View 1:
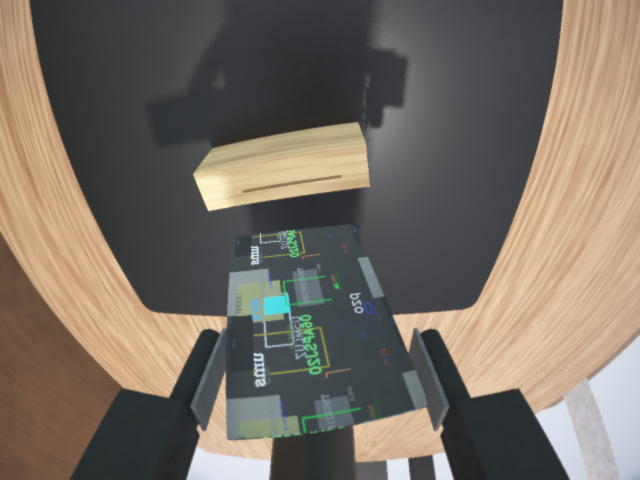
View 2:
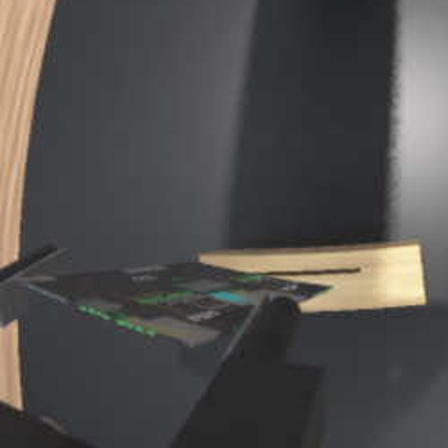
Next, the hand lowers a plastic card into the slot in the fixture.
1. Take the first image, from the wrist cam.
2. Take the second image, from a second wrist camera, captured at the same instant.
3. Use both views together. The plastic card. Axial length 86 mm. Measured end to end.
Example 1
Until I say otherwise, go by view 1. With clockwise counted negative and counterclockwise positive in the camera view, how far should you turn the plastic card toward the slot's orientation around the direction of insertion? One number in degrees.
+9.3°
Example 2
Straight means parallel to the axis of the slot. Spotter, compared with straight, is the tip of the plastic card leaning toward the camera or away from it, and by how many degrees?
Away from the camera, 3.4°
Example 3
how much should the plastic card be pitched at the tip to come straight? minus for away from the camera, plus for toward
+3.4°
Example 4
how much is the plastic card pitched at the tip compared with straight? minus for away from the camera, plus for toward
-3.4°
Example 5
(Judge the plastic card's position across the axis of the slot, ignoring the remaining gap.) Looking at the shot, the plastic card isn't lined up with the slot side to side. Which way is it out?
Right
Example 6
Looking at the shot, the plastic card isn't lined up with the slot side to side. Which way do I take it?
Left
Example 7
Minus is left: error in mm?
4.6 mm
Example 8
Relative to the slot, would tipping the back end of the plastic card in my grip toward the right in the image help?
No
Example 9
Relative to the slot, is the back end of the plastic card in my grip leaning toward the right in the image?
Yes
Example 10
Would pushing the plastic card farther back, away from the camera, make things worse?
Yes
